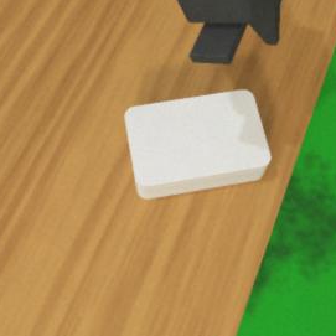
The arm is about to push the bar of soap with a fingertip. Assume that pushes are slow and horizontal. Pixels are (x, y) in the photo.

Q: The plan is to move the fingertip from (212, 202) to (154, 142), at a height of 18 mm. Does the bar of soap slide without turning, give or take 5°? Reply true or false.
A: false
